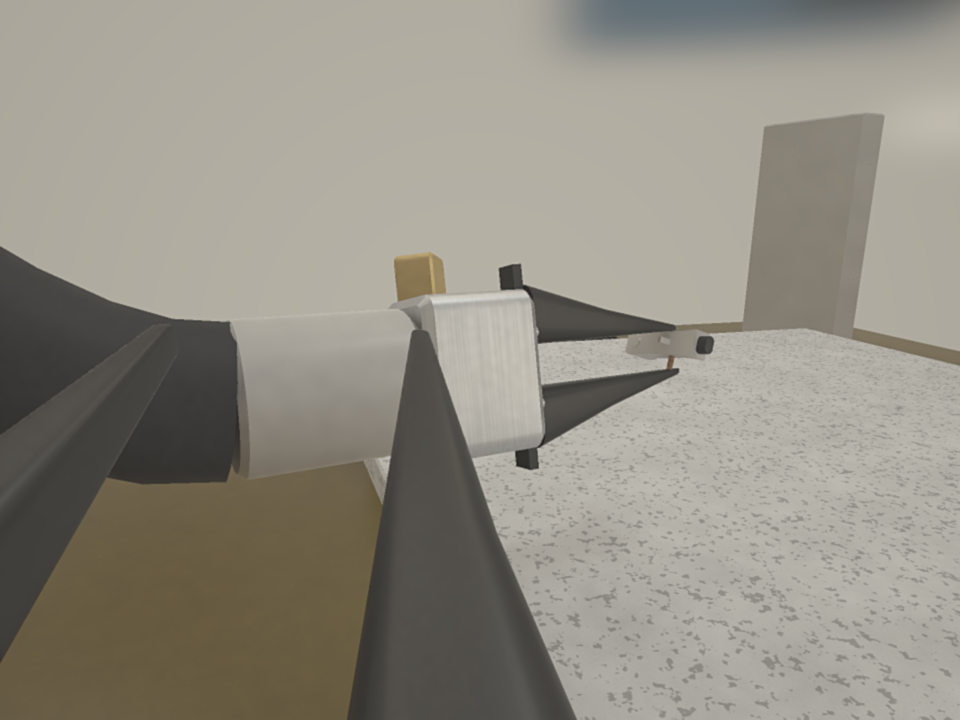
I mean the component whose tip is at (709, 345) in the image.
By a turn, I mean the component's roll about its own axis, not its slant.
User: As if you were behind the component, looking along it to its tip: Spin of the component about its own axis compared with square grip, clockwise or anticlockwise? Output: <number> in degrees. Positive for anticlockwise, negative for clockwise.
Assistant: 19
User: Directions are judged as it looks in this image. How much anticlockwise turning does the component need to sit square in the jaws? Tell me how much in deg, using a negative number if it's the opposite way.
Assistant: 19
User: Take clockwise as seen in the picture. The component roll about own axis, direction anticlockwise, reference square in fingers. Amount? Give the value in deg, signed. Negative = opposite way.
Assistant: -19
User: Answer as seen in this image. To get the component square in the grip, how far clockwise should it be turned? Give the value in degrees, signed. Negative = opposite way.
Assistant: -19
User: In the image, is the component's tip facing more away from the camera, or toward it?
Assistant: toward
